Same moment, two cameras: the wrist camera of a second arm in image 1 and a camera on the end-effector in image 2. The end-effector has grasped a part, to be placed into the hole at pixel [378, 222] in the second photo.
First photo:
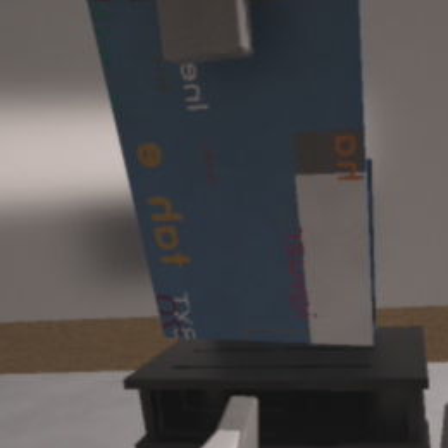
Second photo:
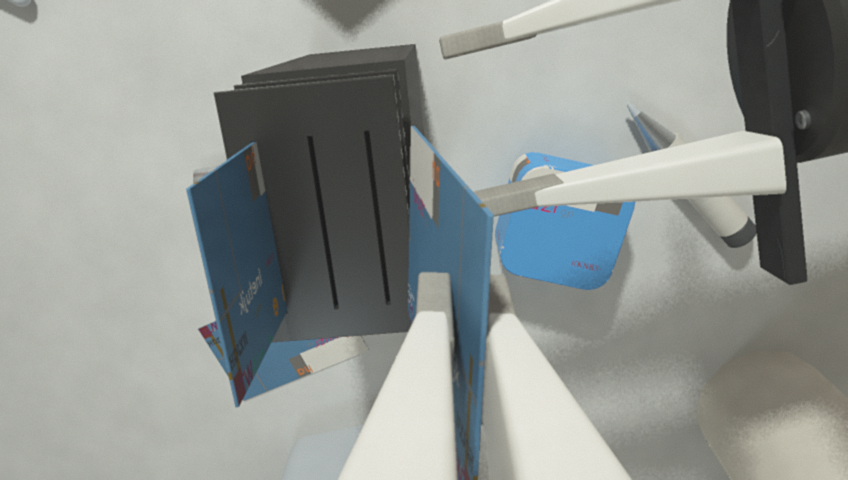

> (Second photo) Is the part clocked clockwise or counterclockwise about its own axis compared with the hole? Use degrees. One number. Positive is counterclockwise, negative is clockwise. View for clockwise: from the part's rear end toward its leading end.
-7
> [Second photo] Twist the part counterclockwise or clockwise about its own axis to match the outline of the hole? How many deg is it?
Counterclockwise, 7°
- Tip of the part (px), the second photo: [411, 222]
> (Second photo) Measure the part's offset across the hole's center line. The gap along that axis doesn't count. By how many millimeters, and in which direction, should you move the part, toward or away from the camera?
5 mm away from the camera
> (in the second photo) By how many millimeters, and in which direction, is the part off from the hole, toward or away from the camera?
5 mm toward the camera
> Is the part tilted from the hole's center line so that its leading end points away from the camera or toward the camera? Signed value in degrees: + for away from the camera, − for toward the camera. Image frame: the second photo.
3
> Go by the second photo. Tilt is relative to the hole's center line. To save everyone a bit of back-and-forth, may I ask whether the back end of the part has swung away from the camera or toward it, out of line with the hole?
Toward
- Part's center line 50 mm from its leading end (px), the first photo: [232, 117]
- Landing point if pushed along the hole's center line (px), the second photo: [412, 211]
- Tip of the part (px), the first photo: [263, 341]
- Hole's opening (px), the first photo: [268, 366]
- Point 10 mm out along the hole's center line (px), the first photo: [265, 330]
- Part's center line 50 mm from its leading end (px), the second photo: [441, 291]
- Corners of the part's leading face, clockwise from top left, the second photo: [410, 131], [414, 131], [411, 305], [408, 305]
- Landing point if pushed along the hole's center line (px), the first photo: [267, 380]
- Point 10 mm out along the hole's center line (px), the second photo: [375, 232]
